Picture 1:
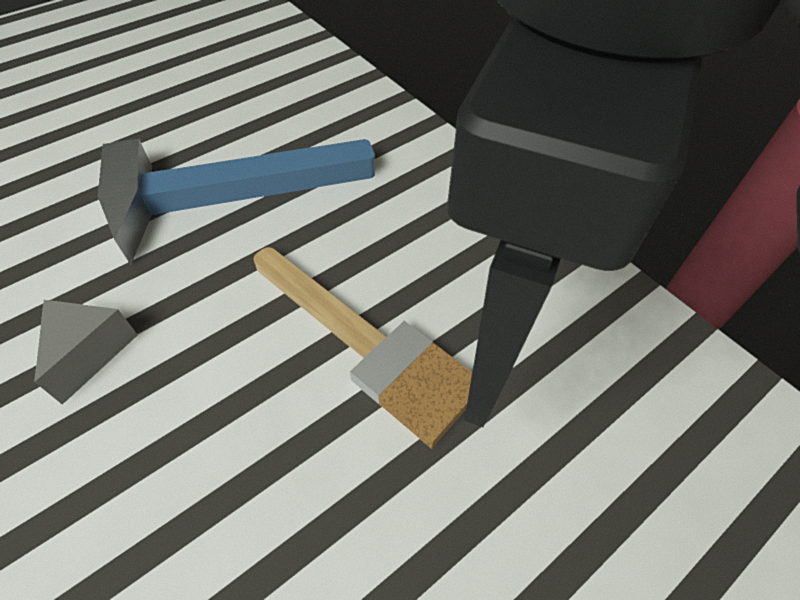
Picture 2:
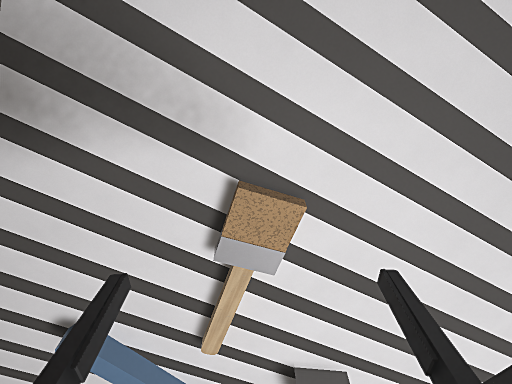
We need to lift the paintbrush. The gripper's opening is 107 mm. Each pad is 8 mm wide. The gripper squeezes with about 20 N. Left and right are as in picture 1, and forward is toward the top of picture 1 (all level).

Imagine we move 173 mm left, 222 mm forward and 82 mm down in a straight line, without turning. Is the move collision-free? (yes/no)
yes
